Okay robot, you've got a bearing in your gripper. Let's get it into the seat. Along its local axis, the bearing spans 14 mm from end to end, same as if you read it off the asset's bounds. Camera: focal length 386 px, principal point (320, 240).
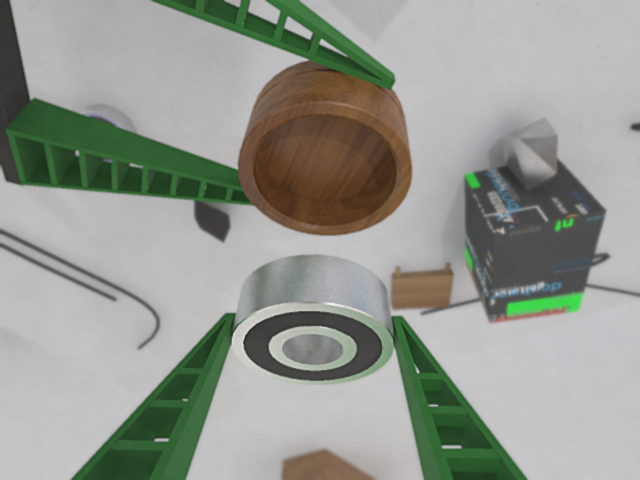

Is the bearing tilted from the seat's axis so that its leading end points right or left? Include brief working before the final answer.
Leading end at (314, 304)
10 mm back along its center line: (313, 335)
If it were straight, that would be at (312, 337)
The difference has a component of 1.1 px right
At about 3.83 px/mm, that's 1.1 / 3.83 = 0.3 mm
Its tail end leans asin(0.3 / 10) = 2° that way, so its leading end points left
Answer: left

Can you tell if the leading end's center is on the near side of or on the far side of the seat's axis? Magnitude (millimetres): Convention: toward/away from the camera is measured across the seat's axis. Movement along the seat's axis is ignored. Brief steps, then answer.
Leading end at (314, 304), seat at (324, 181)
Gap along the axis ≈ 30.5 mm
Pushed straight in, it lands at (320, 222)
Its miss has a component of 41.9 px to the far side
Scale that way ≈ 2.29 px/mm
Offset = 41.9 / 2.29 = 18.3 mm
Answer: 18.3 mm to the far side

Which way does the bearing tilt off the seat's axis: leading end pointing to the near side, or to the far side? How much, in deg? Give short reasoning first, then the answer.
Leading end at (314, 304)
10 mm back along its center line: (313, 335)
If it were straight, that would be at (312, 337)
The difference has a component of 1.5 px to the near side
At about 1.69 px/mm, that's 1.5 / 1.69 = 0.9 mm
Its tail end leans asin(0.9 / 10) = 5° that way, so its leading end points to the far side
Answer: 5 deg to the far side
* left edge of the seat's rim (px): (252, 175)
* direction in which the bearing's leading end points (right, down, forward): [0.02, -0.71, 0.70]
